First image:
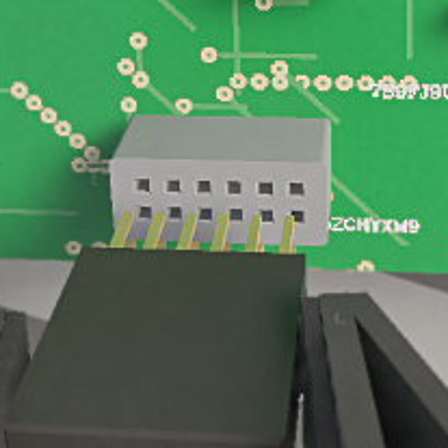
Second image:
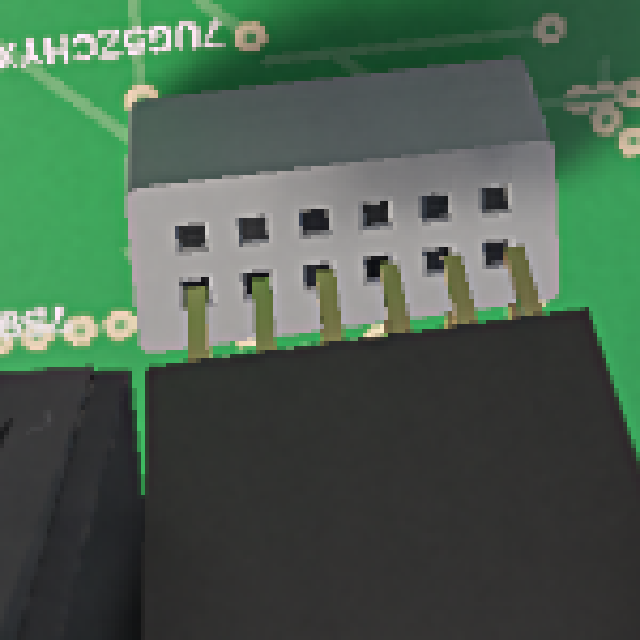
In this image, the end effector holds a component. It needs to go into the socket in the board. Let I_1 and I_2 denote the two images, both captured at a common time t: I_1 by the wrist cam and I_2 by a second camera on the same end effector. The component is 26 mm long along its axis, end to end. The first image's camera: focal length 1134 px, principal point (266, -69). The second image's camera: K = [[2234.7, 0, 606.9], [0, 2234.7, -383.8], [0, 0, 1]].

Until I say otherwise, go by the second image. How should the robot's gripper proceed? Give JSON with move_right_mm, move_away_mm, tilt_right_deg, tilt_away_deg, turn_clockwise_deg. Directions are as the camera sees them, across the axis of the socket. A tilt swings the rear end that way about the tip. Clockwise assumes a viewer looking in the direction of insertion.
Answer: {"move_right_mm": -0.1, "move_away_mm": 0.0, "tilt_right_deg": 0, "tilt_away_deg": 0, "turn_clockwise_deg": 0}
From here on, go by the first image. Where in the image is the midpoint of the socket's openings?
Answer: (218, 201)
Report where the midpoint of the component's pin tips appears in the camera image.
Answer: (209, 231)
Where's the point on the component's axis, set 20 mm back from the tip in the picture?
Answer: (162, 409)
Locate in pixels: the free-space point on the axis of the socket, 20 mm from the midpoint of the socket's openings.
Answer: (176, 360)
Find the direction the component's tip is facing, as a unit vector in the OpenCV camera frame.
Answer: [0.10, -0.30, 0.95]
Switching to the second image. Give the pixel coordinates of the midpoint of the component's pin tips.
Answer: (359, 303)
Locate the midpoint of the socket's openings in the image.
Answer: (348, 245)
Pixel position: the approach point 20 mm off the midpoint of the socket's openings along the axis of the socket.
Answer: (395, 556)
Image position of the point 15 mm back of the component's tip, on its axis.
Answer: (396, 543)
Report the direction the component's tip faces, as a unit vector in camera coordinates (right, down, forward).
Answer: [-0.19, -0.25, 0.95]
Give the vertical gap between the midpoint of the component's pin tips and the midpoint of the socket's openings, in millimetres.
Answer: 4.5 mm
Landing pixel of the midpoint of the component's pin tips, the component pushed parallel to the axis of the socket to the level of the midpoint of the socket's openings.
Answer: (350, 245)
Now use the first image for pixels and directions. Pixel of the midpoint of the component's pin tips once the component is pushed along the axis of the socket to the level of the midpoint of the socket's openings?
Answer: (217, 202)
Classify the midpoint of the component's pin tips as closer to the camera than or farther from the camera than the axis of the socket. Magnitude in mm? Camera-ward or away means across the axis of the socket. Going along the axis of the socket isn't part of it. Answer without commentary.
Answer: 0.0 mm
